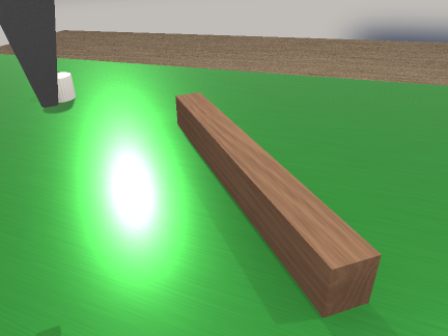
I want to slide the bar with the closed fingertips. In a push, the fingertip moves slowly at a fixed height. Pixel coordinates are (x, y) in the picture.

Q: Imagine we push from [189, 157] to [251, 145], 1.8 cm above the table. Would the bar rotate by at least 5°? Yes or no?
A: Yes
